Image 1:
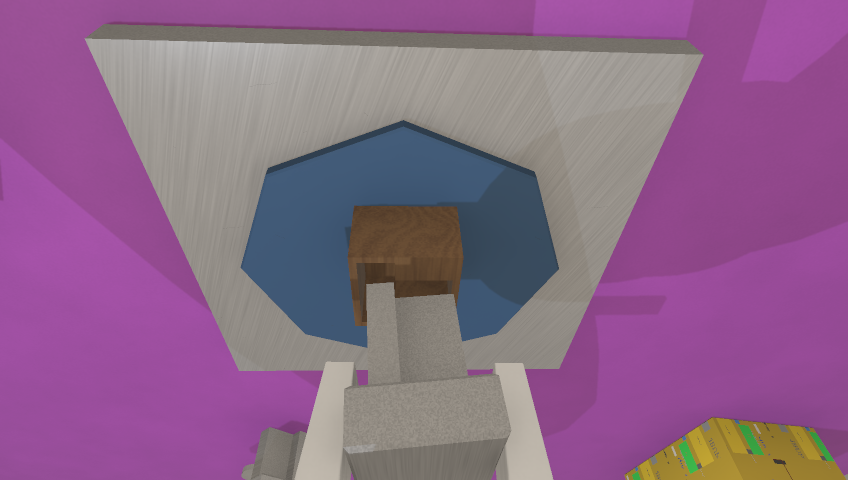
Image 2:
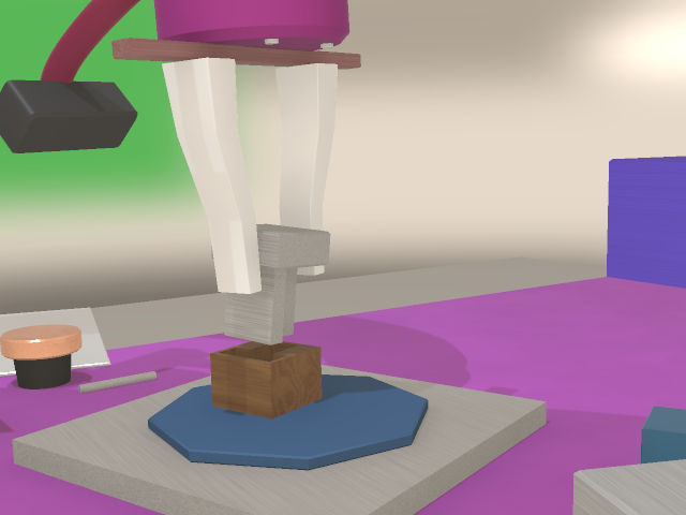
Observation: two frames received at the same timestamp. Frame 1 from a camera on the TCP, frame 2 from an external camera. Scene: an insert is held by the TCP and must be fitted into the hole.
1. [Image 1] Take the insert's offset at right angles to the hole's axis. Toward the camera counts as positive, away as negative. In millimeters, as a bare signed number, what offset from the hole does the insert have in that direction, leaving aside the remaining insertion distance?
1.1
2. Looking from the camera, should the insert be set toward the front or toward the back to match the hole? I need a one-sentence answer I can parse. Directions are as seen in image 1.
It should be set toward the back.
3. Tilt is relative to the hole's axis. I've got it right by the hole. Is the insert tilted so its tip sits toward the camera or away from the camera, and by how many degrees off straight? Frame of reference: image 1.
Tip toward the camera, 3°
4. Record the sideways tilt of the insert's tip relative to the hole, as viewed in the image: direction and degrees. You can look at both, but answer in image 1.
Left, 4°
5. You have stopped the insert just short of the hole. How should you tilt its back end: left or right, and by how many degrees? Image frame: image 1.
Left, 4°
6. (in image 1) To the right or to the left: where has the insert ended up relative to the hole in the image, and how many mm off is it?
To the right, 1.7 mm
